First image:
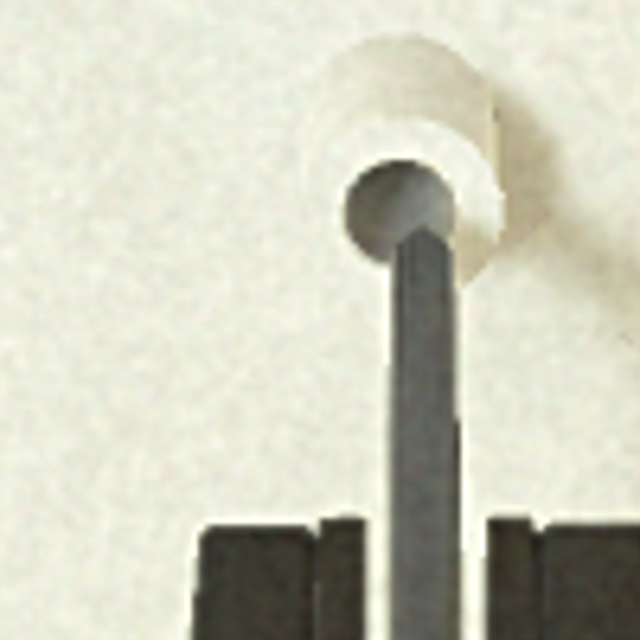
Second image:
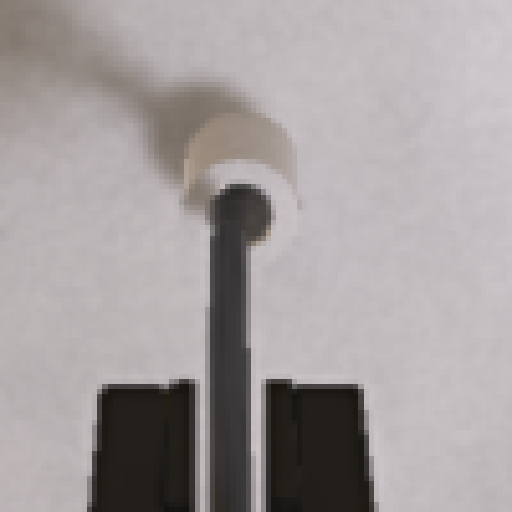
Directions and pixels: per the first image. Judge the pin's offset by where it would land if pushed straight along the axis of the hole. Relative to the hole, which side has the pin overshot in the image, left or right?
Right
